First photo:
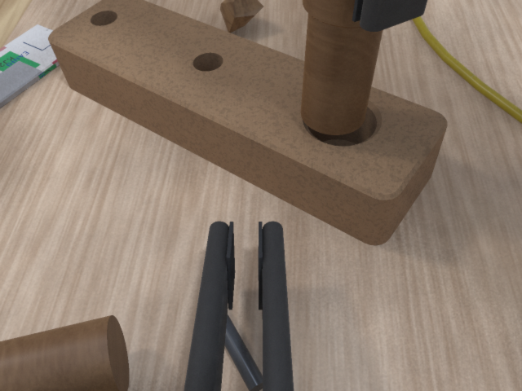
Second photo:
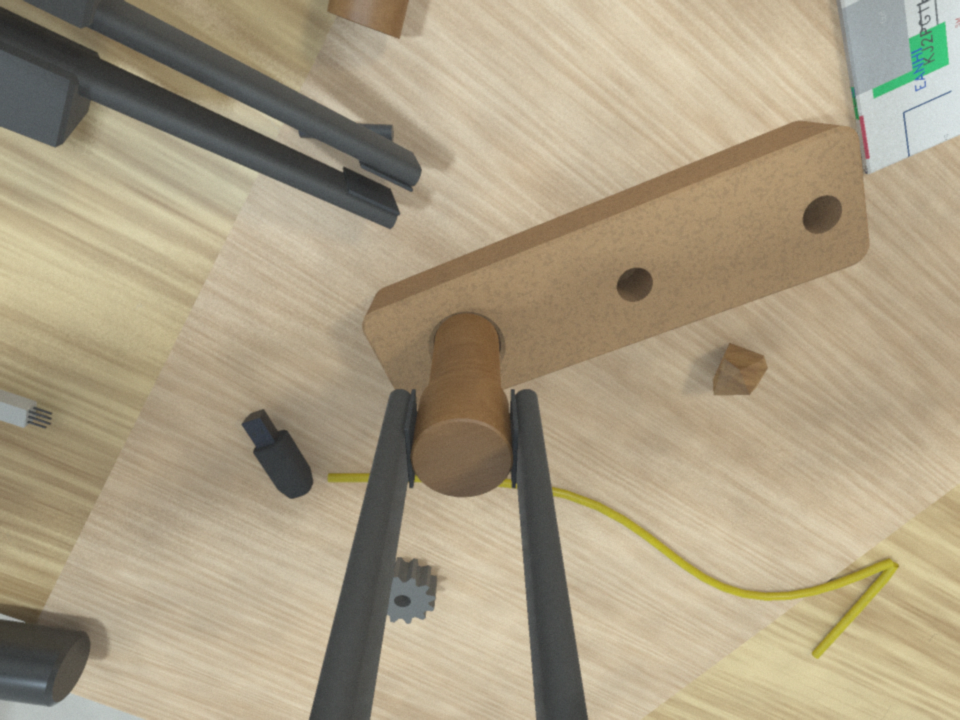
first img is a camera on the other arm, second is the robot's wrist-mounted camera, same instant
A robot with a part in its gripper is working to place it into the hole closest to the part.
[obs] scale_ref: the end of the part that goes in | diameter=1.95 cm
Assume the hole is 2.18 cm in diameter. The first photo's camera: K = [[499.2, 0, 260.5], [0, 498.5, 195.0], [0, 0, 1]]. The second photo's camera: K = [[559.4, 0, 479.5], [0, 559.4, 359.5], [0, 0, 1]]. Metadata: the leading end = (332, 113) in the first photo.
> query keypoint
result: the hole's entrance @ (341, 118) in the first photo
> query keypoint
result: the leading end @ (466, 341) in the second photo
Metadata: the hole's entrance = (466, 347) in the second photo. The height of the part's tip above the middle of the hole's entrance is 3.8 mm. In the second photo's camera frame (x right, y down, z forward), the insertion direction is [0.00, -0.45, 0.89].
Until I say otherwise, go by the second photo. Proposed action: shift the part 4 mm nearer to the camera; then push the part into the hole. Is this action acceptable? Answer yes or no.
No. That move goes the wrong way. Swing the part's rear end 4.0° nearer to the camera, pivoting on its leading end. Shift the part 4 mm further from the camera. Then push it straight in.
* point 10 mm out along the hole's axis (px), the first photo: (344, 93)
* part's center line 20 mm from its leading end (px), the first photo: (340, 56)
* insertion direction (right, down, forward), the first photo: [0.06, 0.62, 0.78]
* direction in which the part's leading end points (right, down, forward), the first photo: [0.00, 0.65, 0.76]
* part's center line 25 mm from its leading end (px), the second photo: (465, 386)
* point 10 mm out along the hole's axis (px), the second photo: (466, 361)
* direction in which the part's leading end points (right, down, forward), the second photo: [0.00, -0.51, 0.86]
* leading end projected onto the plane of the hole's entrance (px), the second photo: (467, 336)
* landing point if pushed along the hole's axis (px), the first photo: (332, 122)
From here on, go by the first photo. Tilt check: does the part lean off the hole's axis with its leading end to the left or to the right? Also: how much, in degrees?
3.1° left
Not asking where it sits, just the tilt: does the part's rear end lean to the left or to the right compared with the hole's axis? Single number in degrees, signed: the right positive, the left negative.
3.1
